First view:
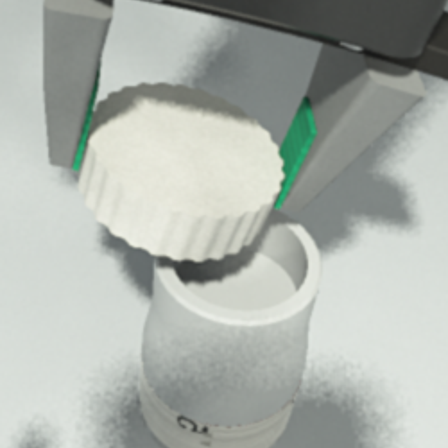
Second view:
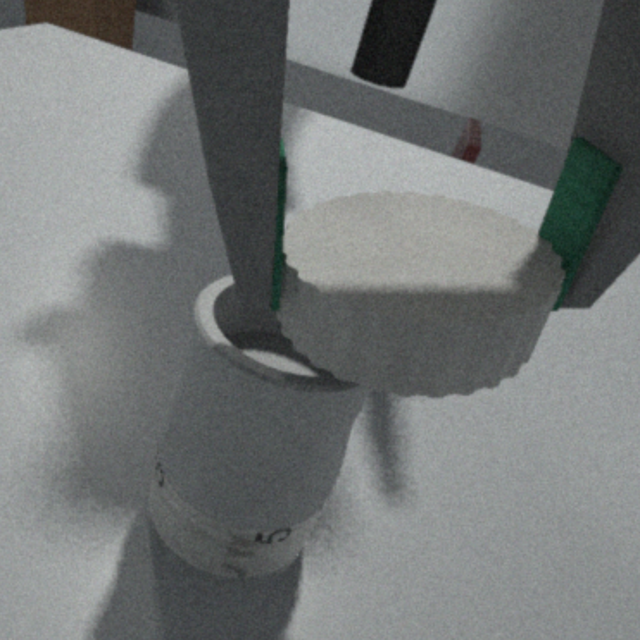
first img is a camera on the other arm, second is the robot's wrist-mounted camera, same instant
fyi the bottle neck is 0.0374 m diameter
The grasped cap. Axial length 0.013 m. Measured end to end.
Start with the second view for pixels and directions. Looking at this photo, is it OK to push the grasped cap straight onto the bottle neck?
Not yet. Swing the grasped cap's back end 12 degrees to the right and 4 degrees further from the camera, pivoting on its bottom. Move the grasped cap 17.3 mm to the left and 3.3 mm further from the camera. Then slide it straight on.
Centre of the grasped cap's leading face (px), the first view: (172, 187)
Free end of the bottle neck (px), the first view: (239, 256)
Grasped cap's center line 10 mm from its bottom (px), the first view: (184, 153)
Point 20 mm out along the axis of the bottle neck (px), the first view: (250, 189)
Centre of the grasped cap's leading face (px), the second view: (400, 314)
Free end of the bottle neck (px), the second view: (292, 322)
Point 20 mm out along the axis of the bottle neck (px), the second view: (324, 225)
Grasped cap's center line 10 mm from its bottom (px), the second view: (413, 261)
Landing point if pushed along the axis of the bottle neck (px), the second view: (375, 365)
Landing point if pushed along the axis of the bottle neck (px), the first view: (170, 224)
